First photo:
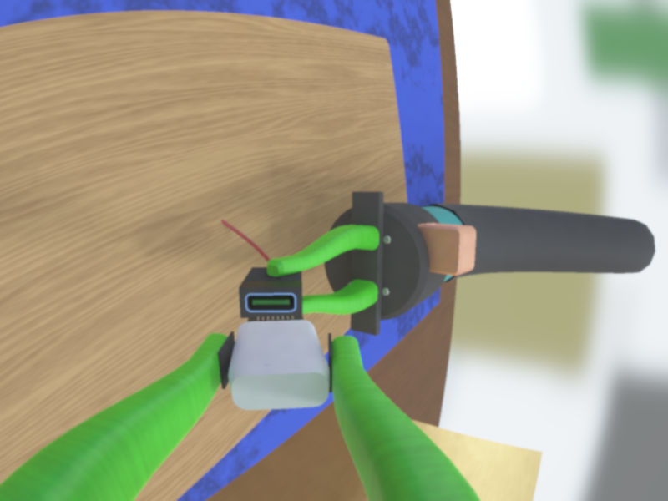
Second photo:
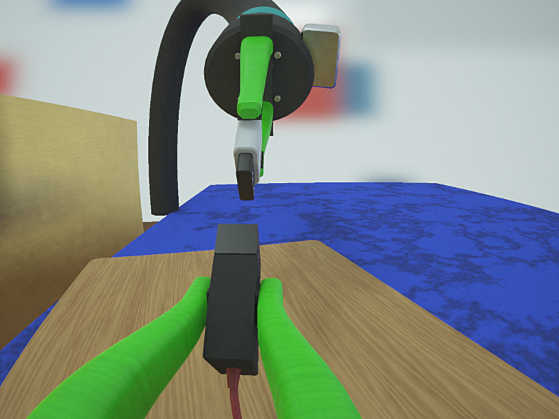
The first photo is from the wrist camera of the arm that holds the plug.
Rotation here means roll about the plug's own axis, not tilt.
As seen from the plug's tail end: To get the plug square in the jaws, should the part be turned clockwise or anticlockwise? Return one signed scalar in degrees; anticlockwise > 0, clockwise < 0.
0
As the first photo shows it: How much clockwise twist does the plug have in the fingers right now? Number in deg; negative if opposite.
0
